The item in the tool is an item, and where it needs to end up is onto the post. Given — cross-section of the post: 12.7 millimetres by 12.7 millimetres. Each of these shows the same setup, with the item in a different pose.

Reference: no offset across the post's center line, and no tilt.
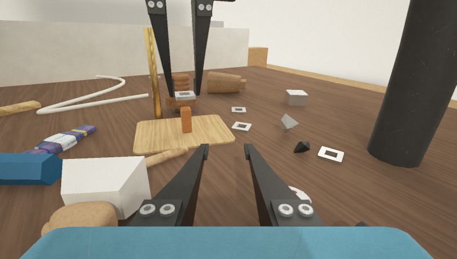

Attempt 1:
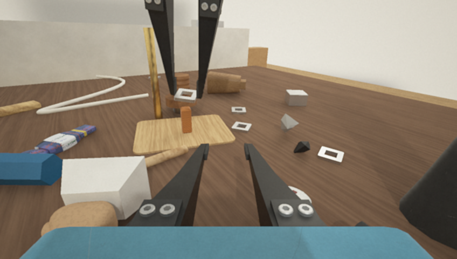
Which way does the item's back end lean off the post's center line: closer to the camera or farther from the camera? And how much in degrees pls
11.8° closer
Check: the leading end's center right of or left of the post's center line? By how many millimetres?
2.3 mm right
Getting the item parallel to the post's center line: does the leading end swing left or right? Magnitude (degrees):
2.1° right
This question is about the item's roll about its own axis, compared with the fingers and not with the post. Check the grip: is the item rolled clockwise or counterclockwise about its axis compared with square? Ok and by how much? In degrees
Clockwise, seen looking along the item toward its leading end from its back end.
0.0°
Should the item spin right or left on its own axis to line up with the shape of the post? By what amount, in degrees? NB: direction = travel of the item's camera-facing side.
21.7° right
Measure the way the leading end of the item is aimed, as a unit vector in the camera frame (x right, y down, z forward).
[-0.10, 0.80, 0.59]

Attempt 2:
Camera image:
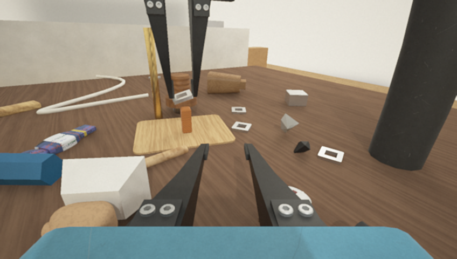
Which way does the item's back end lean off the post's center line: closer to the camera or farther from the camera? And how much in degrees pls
3.7° closer
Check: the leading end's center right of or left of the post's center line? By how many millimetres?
2.7 mm left
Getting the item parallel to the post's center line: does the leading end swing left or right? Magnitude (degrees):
16.4° left
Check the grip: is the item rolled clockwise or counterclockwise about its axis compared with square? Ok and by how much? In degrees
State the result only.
0.3° counterclockwise
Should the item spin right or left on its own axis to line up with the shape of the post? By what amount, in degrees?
0.0°
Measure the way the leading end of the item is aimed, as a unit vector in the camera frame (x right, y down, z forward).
[0.24, 0.82, 0.52]

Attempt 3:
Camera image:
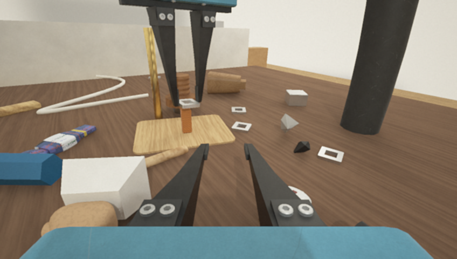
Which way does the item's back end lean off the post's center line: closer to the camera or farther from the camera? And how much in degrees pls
1.2° farther
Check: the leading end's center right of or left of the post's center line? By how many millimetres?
2.8 mm right
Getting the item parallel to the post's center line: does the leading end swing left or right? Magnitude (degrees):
5.0° right
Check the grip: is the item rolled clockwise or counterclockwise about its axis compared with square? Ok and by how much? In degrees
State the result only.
0.0°
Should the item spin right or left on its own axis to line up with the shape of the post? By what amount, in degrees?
17.7° left
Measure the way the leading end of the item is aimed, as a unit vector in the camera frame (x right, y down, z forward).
[-0.11, 0.91, 0.39]
